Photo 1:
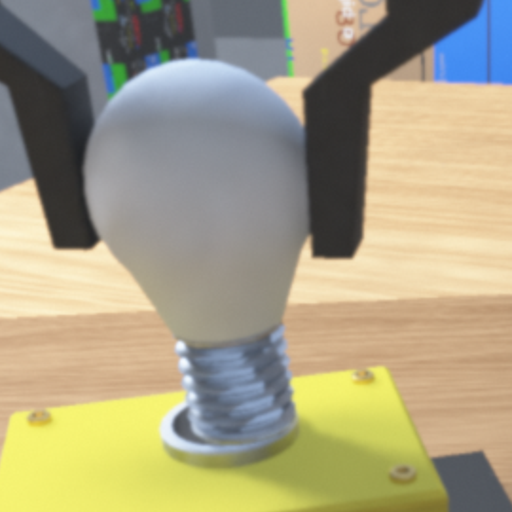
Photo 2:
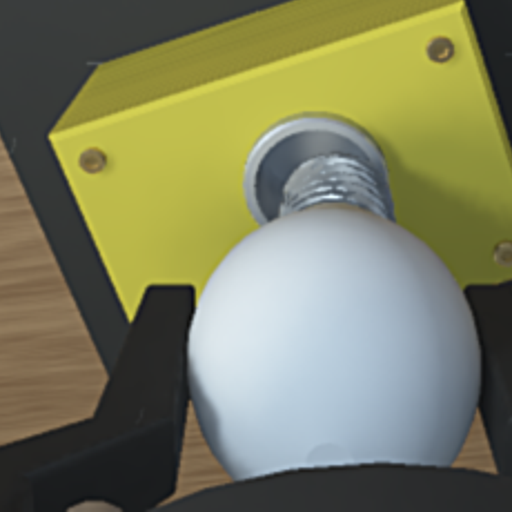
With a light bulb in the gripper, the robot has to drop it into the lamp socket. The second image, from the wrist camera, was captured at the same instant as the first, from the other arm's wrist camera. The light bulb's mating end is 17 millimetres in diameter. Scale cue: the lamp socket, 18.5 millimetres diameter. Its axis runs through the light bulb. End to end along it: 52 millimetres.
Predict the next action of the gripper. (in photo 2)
Swing the light bulb's back end 2 degrees right, pivoting on its leading end. Shift the light bulb 3 mm left and 2 mm to the near side. Then guide it straight in.
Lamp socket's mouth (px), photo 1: [229, 418]
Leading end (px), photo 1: [244, 422]
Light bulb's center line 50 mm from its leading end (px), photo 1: [186, 82]
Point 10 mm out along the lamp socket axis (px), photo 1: [220, 360]
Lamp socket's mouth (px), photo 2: [316, 187]
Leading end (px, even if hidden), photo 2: [337, 202]
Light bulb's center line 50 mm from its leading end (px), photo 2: [330, 445]
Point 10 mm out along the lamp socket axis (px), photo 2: [316, 220]
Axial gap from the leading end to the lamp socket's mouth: 0 mm
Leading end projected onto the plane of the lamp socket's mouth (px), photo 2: [337, 200]
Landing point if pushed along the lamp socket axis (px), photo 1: [245, 425]
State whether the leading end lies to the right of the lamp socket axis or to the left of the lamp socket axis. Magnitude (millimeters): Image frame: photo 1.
Right, 2 mm
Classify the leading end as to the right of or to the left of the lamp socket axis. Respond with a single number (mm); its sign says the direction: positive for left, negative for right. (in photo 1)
-2
